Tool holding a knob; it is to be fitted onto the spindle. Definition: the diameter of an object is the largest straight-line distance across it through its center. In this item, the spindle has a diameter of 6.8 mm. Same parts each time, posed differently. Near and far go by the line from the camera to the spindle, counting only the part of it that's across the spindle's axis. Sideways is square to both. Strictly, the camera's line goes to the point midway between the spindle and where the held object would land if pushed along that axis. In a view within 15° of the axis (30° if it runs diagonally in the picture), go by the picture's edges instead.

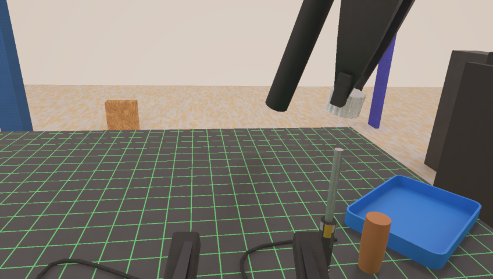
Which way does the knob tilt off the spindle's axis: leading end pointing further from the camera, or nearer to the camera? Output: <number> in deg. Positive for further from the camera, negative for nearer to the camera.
6
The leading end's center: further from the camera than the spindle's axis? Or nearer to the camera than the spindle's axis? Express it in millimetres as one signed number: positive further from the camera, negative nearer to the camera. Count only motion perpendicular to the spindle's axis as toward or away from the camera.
1.6
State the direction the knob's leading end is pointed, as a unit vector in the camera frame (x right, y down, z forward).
[-0.16, 0.87, 0.48]

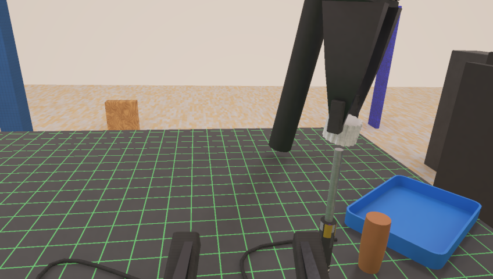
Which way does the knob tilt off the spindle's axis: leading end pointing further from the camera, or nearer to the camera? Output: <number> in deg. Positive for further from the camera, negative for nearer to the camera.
4
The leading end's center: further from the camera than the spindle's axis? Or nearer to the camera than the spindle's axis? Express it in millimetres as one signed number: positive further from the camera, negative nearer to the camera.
-5.1
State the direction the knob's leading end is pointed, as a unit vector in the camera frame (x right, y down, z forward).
[-0.16, 0.88, 0.45]

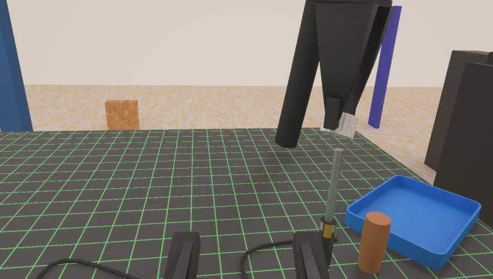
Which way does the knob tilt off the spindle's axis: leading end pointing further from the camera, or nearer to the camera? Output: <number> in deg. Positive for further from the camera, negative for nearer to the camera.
-23
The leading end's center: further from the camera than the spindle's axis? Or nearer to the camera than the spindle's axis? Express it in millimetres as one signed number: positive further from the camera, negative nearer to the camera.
1.0
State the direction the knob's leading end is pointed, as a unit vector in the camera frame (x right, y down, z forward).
[-0.27, 0.96, 0.00]

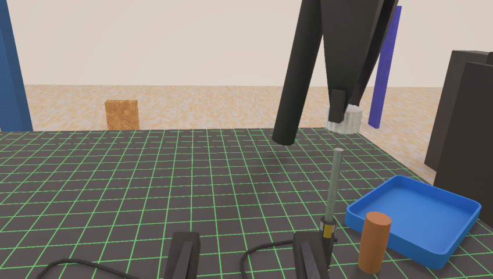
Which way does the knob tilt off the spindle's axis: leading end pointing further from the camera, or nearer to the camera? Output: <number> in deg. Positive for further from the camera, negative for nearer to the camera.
0
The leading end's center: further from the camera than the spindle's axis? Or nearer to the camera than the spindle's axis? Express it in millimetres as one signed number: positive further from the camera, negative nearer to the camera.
0.0
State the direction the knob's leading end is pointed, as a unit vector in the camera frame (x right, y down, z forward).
[-0.04, 0.94, 0.35]

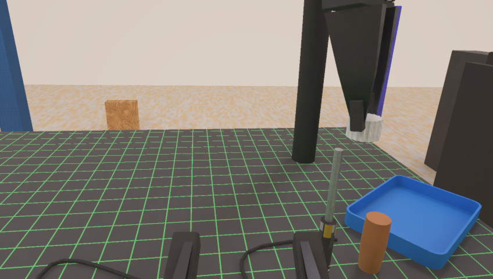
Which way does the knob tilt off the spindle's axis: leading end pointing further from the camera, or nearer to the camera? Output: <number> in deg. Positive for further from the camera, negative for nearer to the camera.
-1
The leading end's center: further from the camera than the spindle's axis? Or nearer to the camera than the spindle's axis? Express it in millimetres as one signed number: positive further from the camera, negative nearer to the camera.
11.3
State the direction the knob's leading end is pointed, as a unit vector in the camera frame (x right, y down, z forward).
[-0.03, 0.94, 0.34]

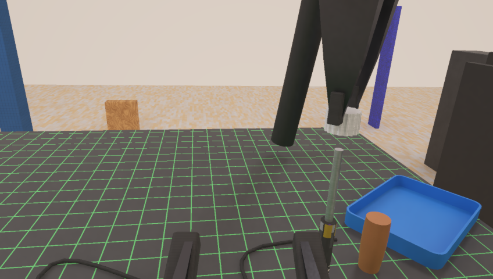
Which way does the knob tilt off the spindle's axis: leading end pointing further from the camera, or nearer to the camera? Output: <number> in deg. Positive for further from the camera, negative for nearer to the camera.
-2
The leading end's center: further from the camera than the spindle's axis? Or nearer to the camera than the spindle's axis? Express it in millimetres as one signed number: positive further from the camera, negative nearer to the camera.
-3.7
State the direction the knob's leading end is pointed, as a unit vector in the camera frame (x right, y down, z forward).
[-0.04, 0.94, 0.32]

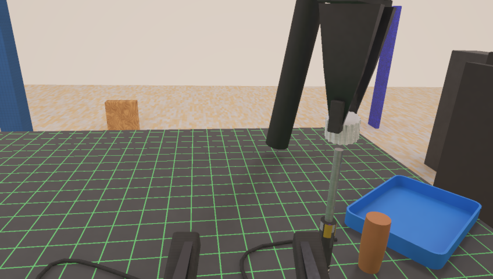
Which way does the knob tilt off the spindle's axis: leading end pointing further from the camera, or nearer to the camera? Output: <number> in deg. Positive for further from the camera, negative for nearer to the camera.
11
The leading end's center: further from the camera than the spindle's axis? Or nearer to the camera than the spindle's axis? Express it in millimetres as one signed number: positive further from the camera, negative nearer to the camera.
1.2
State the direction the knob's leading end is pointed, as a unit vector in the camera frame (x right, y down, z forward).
[0.07, 0.86, 0.50]

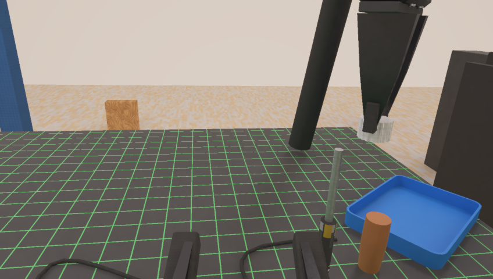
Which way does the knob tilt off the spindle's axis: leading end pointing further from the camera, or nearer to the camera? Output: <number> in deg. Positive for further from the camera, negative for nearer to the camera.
0
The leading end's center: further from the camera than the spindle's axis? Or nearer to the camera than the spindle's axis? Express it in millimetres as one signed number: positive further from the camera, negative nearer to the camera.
23.7
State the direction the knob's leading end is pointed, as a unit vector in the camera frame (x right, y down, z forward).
[-0.04, 0.94, 0.35]
